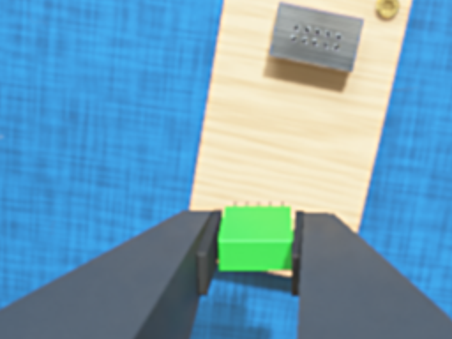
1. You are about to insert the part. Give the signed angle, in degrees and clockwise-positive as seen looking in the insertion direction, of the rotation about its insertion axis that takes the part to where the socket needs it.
+11°
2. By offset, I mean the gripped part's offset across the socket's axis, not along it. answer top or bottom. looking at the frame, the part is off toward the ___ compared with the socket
bottom
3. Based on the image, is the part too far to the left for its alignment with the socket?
Yes
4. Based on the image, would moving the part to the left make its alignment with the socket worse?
Yes
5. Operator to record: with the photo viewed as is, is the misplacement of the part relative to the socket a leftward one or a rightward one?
Leftward
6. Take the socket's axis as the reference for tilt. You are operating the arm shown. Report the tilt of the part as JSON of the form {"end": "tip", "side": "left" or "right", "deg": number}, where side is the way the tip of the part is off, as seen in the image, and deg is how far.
{"end": "tip", "side": "left", "deg": 3}
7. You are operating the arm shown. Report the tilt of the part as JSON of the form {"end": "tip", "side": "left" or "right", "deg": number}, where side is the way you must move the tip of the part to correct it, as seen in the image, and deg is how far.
{"end": "tip", "side": "right", "deg": 3}
